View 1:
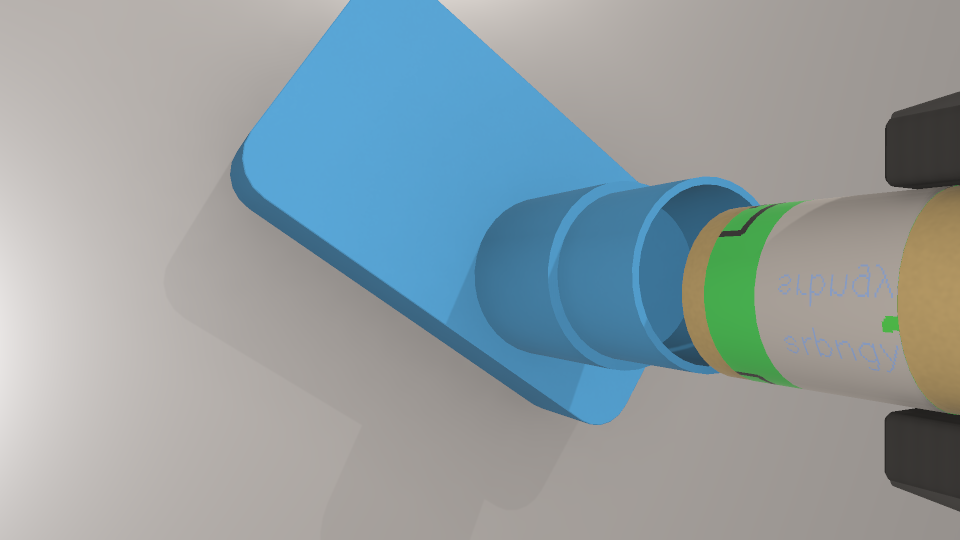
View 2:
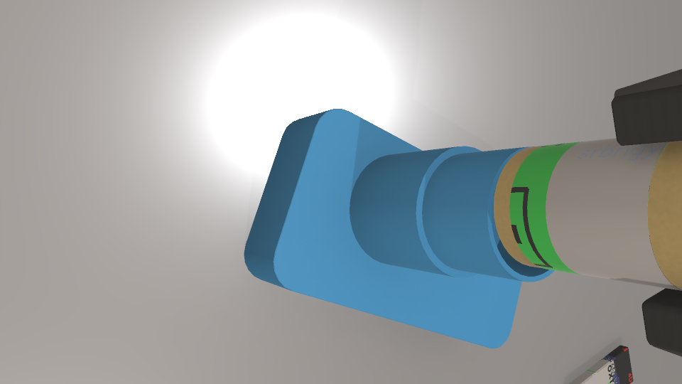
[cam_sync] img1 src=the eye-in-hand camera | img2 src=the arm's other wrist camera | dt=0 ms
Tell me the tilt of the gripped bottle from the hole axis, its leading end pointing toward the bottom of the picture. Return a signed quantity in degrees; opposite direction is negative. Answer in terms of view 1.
0

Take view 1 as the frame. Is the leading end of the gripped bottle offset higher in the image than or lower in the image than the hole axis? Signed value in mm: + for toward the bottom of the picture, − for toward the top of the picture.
2.7

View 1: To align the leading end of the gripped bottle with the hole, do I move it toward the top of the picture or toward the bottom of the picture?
up

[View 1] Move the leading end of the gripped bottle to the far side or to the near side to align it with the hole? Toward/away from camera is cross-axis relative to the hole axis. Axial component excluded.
near side

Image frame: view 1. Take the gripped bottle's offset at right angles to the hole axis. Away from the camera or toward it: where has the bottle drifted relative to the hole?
Away from it
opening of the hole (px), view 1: [712, 275]
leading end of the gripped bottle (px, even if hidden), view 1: [734, 292]
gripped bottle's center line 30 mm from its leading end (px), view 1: [928, 298]
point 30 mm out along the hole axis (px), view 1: [889, 274]
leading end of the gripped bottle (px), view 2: [530, 206]
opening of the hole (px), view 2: [534, 214]
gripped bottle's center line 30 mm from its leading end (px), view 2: [668, 210]
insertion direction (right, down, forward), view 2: [-0.53, 0.01, 0.85]
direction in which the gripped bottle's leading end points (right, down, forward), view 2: [-0.48, 0.00, 0.88]
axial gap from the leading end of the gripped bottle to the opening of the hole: 1.7 mm
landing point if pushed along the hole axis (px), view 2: [523, 206]
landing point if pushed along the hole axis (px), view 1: [726, 292]
